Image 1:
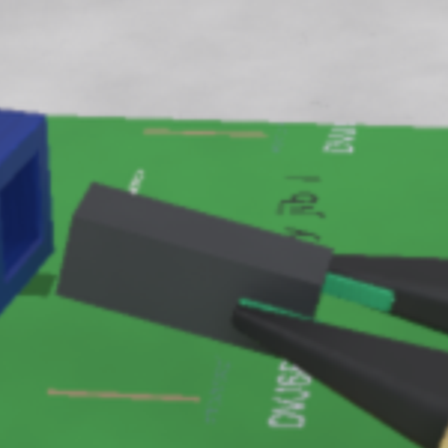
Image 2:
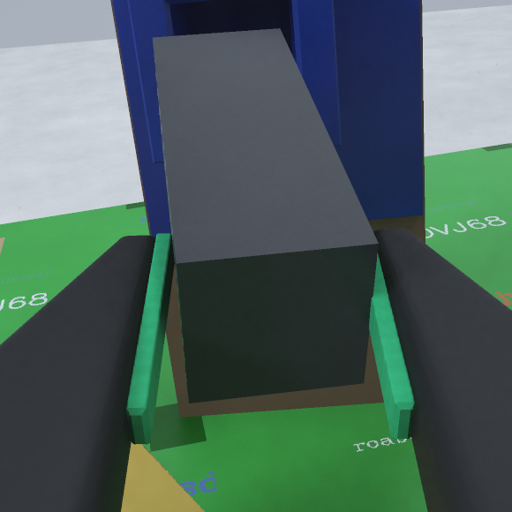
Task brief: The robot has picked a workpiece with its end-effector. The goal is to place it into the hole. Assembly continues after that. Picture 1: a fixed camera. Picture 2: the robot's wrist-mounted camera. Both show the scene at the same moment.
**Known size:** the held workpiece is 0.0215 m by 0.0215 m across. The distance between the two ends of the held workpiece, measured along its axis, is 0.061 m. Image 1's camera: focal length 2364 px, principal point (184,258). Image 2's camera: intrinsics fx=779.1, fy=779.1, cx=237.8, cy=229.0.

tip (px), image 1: (73,237)

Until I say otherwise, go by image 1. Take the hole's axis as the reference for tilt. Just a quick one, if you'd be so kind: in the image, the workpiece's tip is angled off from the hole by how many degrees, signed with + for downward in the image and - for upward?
-8.1°

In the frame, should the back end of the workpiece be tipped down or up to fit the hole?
up
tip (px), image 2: (219,91)
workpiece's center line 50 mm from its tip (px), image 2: (263,268)

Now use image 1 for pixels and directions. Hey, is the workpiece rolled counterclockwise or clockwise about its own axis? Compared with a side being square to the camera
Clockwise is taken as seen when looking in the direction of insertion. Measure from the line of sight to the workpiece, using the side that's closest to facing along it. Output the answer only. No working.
counterclockwise
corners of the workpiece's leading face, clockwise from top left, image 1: (92,181), (75,258), (54,295), (72,215)
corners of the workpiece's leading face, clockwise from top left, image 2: (152,37), (280,28), (279,139), (162,149)

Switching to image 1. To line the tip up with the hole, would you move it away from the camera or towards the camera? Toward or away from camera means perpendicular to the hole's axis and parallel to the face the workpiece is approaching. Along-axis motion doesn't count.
away

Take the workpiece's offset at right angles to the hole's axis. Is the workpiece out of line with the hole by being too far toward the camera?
Yes
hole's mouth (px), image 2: (236,60)
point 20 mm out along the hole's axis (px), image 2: (232,83)
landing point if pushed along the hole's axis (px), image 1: (18,230)
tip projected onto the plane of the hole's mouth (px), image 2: (222,73)
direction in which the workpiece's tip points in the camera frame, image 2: [-0.13, -0.58, 0.80]
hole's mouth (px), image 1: (22,216)

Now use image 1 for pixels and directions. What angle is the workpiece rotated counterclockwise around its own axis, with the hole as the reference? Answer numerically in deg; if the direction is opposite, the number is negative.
-4.2
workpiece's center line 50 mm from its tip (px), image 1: (273,293)
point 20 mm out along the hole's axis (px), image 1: (99,226)
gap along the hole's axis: 14.5 mm

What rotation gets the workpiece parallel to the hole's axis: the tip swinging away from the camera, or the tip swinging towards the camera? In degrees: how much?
away, 13.1°

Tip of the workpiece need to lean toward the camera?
No

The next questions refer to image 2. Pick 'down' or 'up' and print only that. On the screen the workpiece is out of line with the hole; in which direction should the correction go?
up

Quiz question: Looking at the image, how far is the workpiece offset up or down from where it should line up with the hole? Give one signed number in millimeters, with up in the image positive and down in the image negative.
-2.6 mm
